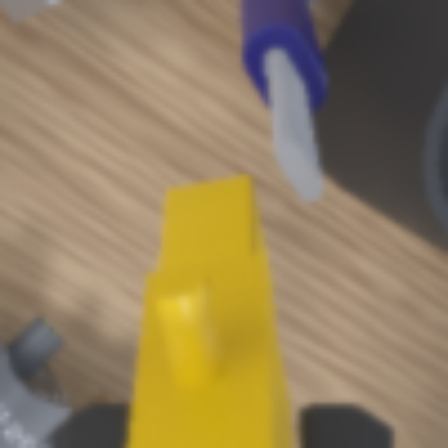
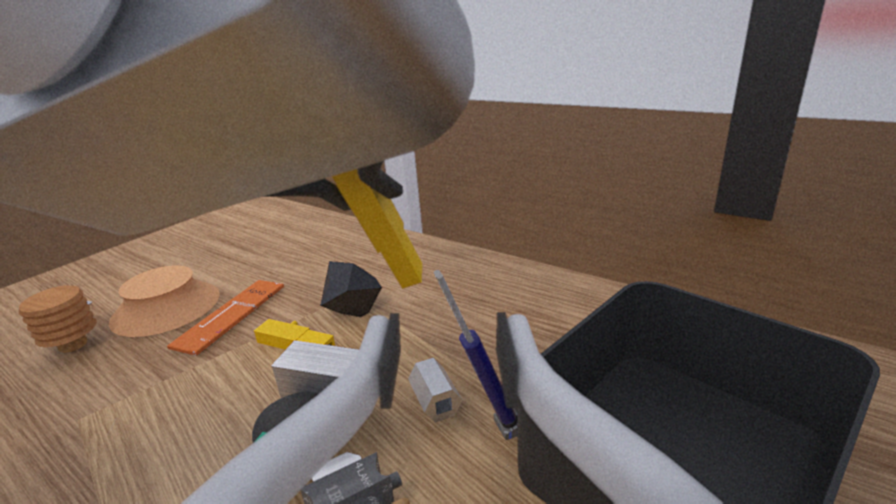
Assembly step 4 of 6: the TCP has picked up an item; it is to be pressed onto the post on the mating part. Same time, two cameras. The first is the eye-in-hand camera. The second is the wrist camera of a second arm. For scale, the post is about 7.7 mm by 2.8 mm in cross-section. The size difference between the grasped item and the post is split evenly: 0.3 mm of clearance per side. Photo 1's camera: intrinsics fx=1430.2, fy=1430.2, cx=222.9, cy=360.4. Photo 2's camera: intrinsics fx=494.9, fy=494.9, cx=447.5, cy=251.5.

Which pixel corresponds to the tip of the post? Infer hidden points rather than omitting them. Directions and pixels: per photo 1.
x=299, y=172
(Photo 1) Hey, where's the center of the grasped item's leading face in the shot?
x=220, y=240
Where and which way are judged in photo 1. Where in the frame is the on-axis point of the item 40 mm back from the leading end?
x=219, y=438
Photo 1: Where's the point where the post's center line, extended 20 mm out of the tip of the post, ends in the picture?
x=309, y=238
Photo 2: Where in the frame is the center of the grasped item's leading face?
x=412, y=275
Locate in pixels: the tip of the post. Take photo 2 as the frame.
x=438, y=274
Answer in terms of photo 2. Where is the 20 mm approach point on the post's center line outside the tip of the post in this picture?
x=421, y=238
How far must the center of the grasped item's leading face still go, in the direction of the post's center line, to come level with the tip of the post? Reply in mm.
5.9 mm
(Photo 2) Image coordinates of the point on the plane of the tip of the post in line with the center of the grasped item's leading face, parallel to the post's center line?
x=417, y=285
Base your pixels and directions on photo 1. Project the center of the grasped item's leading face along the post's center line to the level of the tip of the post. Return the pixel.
x=220, y=221
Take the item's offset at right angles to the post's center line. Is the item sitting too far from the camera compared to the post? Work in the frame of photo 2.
No
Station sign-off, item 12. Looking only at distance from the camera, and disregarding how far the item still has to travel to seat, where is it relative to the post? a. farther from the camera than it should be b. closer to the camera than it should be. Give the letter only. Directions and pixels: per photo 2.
b
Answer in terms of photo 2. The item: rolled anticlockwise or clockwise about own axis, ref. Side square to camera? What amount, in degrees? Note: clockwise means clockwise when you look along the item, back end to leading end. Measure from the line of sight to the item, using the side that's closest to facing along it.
clockwise, 20°
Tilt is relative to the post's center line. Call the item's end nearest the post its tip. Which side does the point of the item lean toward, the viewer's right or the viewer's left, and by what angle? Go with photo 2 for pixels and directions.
The viewer's right, 2°
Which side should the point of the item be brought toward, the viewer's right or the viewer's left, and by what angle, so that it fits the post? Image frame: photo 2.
The viewer's left, 2°
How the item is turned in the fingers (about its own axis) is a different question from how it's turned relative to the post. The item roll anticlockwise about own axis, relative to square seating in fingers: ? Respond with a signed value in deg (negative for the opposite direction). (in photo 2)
11
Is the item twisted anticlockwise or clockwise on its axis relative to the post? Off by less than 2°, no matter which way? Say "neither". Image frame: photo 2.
clockwise
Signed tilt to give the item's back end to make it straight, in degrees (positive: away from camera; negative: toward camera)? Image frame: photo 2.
+3°
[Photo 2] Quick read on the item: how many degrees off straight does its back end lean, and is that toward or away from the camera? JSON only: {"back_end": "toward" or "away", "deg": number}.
{"back_end": "toward", "deg": 3}
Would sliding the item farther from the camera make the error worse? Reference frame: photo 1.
Yes
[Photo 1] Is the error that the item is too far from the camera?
Yes
